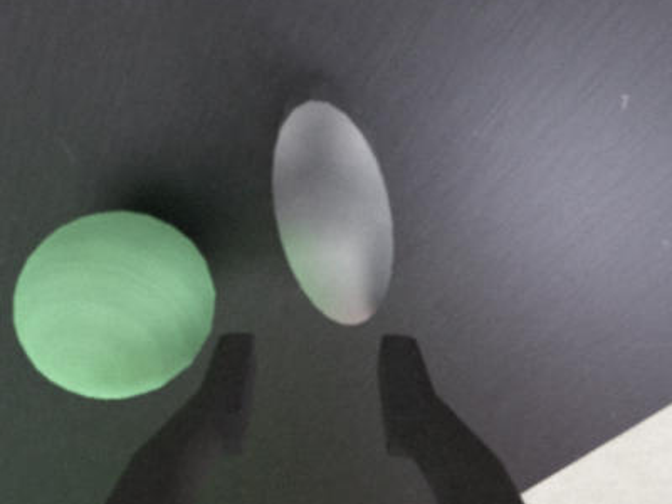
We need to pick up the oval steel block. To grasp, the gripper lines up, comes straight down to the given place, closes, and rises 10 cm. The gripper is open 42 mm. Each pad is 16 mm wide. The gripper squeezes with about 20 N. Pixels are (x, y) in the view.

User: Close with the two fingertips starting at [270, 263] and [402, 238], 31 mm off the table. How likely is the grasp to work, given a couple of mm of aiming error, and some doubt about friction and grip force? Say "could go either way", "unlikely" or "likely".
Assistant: unlikely
